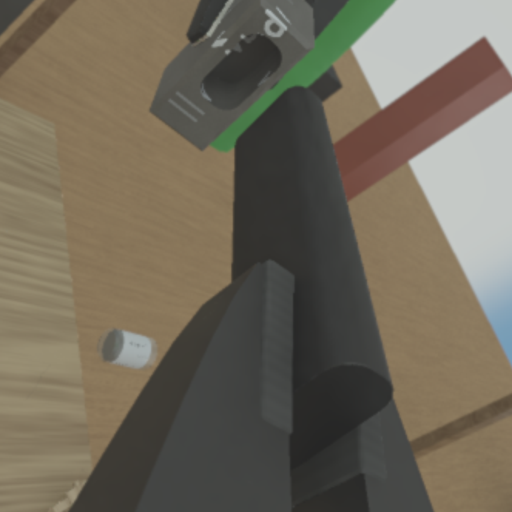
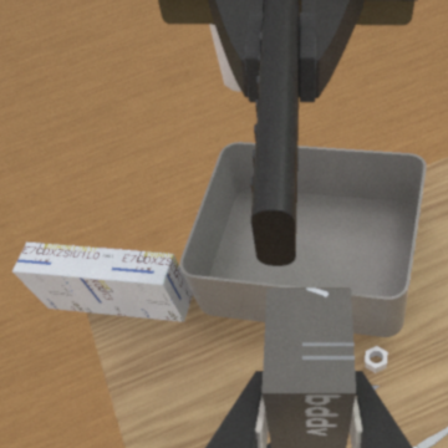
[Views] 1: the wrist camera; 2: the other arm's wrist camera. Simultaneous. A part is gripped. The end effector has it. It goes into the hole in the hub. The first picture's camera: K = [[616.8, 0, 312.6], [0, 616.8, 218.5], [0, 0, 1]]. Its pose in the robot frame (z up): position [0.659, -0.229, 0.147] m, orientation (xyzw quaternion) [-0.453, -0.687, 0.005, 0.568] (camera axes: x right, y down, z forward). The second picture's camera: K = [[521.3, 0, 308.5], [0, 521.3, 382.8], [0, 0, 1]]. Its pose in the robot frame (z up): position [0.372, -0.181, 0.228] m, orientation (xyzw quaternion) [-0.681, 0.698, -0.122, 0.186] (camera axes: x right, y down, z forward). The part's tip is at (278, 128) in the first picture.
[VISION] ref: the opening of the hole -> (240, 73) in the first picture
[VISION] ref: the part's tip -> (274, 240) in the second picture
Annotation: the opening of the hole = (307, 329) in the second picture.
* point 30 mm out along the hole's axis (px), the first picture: (233, 119)
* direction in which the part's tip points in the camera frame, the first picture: [-0.09, -0.57, 0.81]
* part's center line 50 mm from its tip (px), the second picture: (278, 132)
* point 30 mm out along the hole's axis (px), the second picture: (307, 259)
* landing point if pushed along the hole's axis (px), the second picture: (271, 315)
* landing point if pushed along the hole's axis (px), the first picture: (281, 80)
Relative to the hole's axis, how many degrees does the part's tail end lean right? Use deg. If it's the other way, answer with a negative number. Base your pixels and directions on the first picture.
3.5
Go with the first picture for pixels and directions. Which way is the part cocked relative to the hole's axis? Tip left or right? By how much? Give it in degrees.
left, 3.5°
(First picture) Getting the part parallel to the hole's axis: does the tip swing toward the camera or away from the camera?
toward
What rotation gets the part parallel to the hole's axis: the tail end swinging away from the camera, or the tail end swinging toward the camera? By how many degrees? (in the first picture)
away, 5.4°
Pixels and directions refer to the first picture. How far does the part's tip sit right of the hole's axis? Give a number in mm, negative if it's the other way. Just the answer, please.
14
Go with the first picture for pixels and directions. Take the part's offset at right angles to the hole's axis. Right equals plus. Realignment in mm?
-14 mm
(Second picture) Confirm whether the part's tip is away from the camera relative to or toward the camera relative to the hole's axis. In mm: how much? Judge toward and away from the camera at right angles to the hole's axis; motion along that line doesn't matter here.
toward, 8 mm
